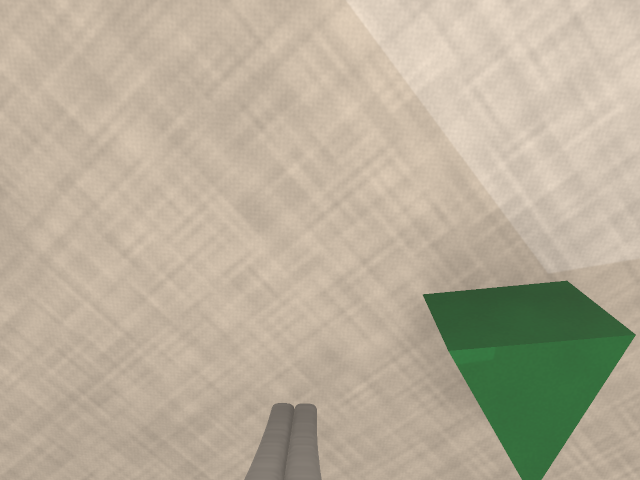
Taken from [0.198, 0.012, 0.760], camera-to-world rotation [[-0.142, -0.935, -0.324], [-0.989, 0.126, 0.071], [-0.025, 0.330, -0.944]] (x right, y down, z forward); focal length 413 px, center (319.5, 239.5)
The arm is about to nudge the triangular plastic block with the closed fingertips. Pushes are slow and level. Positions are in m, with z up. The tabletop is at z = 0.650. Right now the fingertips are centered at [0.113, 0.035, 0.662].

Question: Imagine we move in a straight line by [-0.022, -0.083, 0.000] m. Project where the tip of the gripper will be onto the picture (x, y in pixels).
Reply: [582, 443]

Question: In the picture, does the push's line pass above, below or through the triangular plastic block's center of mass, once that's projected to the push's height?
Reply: Below it

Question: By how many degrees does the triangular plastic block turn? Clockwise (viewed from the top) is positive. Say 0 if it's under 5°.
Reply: -34
